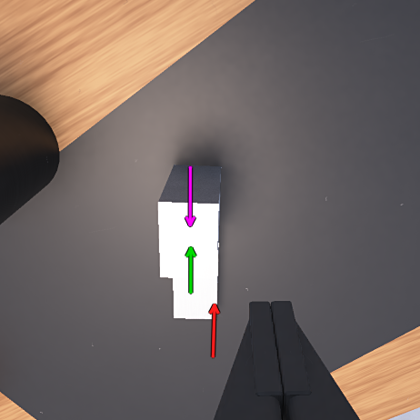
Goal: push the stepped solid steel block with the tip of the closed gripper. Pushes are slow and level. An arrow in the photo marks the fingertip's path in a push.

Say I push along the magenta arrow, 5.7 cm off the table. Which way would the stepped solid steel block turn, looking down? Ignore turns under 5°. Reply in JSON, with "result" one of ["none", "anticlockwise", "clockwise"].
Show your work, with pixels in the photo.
The push goes from [190, 167] to [190, 225].
In the photo, it goes mostly down.
The center of mass is at [194, 232]. Projected to the push's height, it's at [190, 254].
The push's line passes through the center of mass.
Pushing down, through the center of mass, slides it with almost no turn.
Answer: {"result": "none"}
